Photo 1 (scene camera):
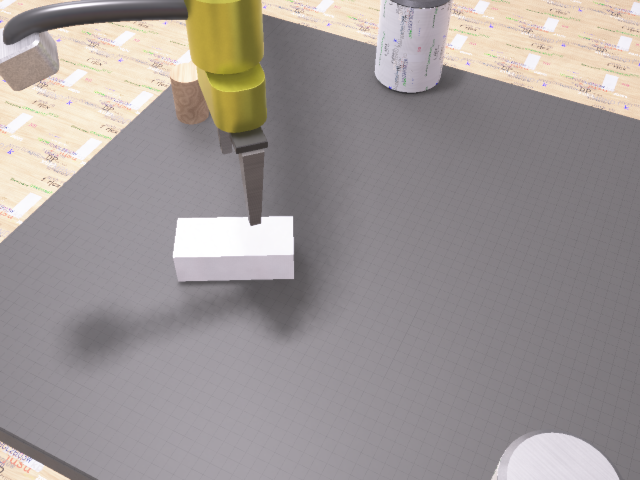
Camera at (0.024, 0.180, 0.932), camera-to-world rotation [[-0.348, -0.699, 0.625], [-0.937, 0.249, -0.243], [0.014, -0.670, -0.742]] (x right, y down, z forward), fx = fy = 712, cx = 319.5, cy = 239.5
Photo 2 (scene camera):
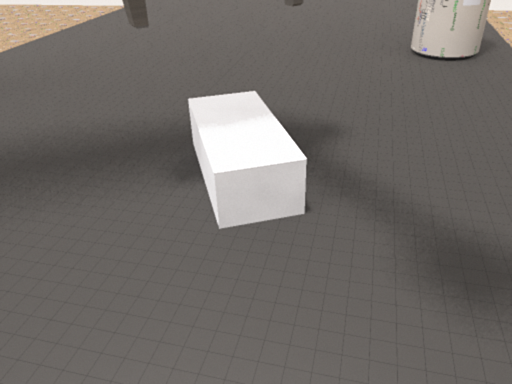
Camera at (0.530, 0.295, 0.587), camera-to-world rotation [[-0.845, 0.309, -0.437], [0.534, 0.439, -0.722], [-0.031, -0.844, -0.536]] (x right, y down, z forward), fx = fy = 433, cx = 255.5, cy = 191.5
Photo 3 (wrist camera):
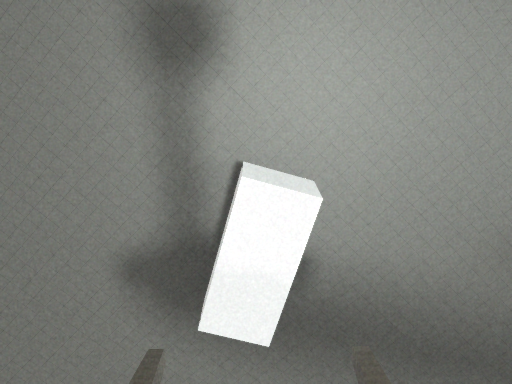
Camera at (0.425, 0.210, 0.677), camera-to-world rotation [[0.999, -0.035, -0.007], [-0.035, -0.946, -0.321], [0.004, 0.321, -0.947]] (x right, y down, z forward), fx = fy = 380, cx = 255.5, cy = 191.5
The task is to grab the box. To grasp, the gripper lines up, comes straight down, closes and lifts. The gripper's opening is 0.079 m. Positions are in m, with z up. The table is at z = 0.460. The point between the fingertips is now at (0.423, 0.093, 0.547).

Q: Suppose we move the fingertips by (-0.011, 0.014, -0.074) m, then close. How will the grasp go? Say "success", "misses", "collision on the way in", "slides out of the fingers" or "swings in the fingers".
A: success
